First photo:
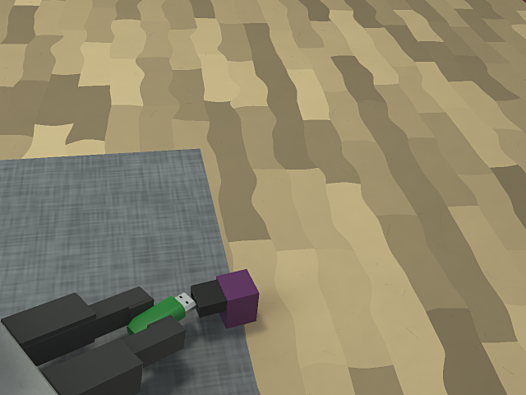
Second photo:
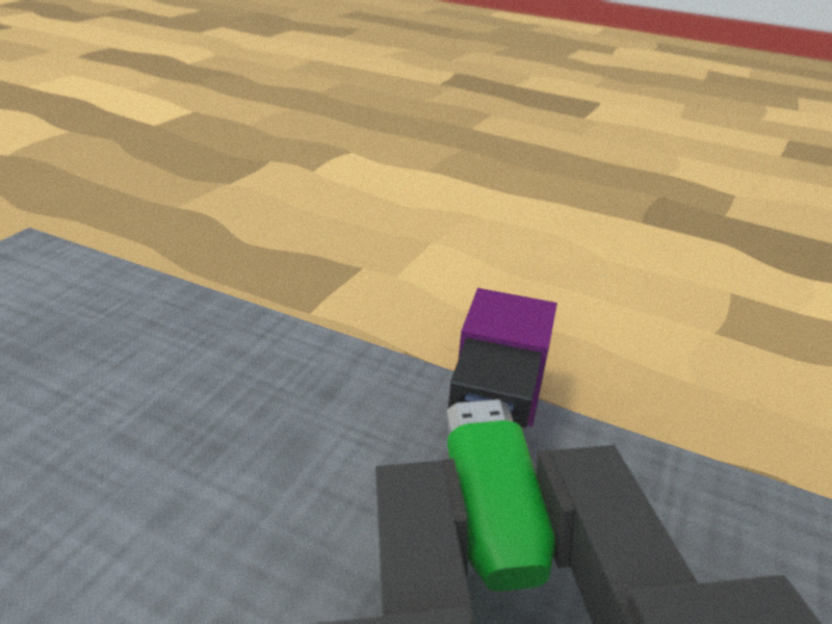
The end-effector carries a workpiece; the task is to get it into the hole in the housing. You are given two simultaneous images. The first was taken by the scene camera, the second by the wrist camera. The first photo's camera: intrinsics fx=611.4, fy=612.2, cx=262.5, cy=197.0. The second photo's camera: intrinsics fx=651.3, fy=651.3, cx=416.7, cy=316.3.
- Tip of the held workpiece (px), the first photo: (189, 299)
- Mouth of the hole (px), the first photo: (194, 301)
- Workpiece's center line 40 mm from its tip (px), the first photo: (135, 332)
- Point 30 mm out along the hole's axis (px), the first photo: (147, 313)
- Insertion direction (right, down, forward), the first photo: [0.92, -0.18, 0.34]
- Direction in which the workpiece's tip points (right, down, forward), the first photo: [0.73, -0.40, 0.56]
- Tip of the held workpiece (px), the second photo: (477, 407)
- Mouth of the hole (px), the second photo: (488, 405)
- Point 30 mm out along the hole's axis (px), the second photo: (460, 507)
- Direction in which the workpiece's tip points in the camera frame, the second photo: [-0.10, -0.60, 0.80]
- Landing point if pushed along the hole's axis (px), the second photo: (479, 400)
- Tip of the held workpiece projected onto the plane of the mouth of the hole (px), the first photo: (193, 297)
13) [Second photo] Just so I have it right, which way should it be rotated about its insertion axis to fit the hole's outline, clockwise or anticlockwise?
Clockwise
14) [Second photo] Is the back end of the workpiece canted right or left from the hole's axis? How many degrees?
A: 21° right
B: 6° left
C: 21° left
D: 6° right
A
